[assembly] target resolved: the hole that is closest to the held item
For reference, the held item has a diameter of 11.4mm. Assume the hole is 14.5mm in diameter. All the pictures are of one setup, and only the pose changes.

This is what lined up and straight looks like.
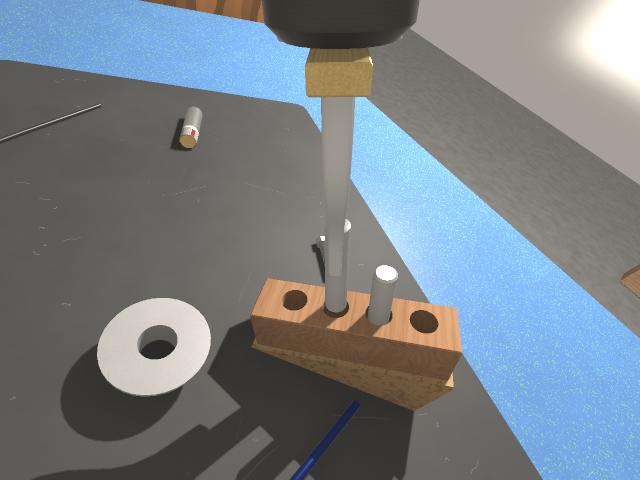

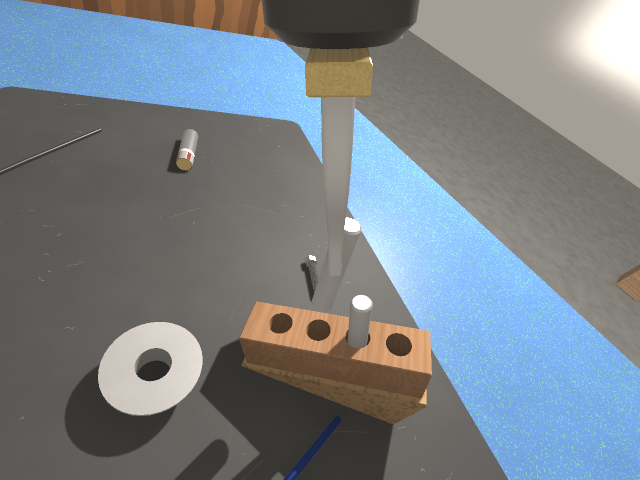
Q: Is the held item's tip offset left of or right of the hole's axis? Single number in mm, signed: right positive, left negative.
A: 2.4

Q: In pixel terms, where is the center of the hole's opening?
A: [318, 329]

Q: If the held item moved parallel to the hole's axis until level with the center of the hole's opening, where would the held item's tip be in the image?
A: [322, 329]
